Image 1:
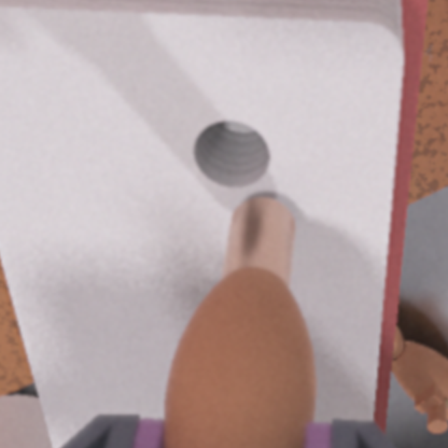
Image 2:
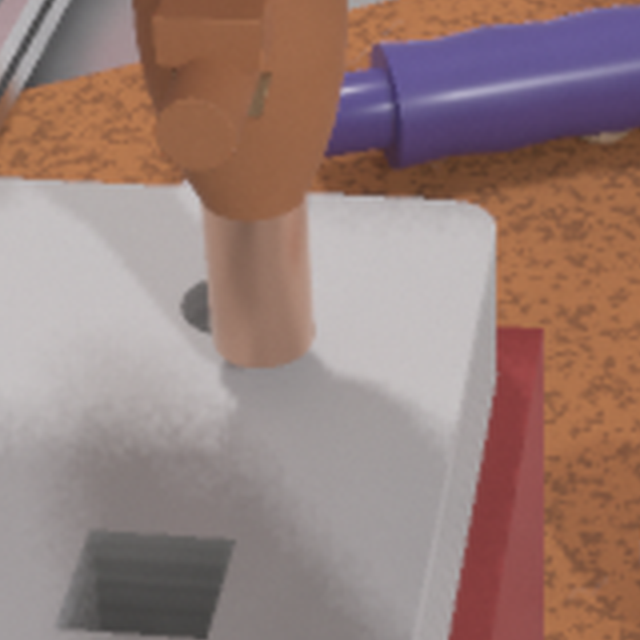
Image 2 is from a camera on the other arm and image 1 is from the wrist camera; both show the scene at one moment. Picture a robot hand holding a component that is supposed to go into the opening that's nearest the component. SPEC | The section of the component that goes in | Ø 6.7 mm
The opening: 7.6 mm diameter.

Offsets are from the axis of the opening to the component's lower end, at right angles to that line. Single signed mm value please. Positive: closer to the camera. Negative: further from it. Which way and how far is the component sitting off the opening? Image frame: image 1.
-6.0

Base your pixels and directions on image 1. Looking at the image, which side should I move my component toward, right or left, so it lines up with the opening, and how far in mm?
Left, 4.1 mm

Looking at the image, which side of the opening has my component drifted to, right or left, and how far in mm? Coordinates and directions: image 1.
Right, 4.1 mm
